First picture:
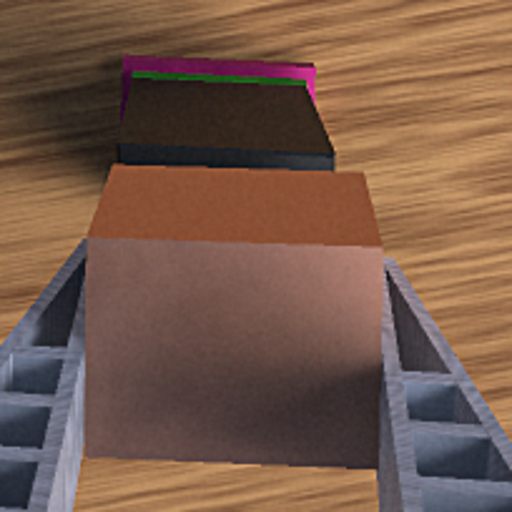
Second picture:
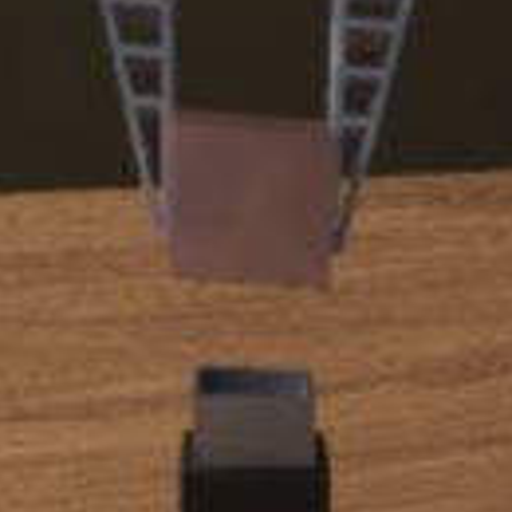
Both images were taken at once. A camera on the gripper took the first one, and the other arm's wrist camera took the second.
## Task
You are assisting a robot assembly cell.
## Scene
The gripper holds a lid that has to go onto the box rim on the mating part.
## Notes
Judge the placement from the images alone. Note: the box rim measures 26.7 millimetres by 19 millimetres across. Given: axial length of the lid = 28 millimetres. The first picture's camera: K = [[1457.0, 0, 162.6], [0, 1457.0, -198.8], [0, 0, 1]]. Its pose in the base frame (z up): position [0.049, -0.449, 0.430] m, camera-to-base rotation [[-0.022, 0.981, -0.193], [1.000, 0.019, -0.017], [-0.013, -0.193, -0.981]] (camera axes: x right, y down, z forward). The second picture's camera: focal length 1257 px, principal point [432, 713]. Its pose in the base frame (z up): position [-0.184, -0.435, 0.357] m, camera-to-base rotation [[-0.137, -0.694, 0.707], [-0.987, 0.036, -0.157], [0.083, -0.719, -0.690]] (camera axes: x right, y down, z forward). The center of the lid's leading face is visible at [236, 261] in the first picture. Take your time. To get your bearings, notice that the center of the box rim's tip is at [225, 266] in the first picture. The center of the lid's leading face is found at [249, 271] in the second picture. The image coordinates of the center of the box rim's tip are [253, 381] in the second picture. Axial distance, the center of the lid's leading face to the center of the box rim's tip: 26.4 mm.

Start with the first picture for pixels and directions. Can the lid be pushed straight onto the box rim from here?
No. Swing the lid's back end 3° to the right and 2° nearer to the camera, pivoting on its leading end. Move the lid 2 mm to the left and 8 mm further from the camera. Then push it straight on.

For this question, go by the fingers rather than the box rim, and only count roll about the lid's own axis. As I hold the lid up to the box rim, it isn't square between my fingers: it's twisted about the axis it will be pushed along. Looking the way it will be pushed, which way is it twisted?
Counterclockwise

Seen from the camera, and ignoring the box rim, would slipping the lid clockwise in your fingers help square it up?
Yes
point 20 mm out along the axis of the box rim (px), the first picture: [228, 312]
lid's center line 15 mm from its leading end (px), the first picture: [234, 306]
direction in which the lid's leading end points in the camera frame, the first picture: [0.07, -0.03, 1.00]
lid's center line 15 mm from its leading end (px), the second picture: [251, 194]
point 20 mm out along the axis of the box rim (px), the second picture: [251, 291]
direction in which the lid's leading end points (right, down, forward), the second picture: [-0.10, 0.86, 0.51]
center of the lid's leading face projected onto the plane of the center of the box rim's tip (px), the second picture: [251, 394]
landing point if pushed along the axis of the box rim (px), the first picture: [230, 206]

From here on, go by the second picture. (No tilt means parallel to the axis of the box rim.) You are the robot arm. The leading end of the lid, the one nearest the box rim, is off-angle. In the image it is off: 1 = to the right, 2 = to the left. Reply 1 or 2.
2

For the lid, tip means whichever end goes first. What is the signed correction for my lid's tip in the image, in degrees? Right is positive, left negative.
2°

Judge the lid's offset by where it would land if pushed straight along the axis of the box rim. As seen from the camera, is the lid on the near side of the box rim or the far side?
near
